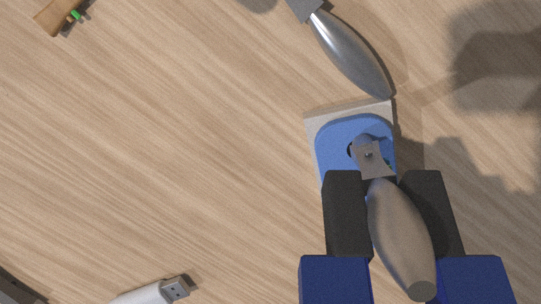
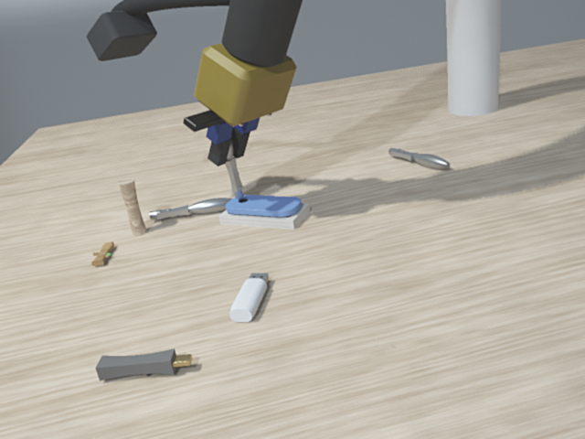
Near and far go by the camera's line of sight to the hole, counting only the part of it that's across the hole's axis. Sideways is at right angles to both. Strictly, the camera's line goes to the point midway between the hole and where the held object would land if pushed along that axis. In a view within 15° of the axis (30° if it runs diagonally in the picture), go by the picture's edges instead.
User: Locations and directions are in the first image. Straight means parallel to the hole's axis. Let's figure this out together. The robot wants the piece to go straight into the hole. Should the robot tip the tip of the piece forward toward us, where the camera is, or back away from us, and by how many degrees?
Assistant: Forward toward us, 5 degrees.

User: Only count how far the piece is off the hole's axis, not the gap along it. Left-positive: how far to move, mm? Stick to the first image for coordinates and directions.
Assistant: 2.5 mm

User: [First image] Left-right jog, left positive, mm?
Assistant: 2.5 mm

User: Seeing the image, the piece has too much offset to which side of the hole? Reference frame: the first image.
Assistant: The right

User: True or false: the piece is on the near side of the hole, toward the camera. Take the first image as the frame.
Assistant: True

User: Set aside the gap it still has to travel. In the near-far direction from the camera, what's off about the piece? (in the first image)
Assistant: It's too near the camera.
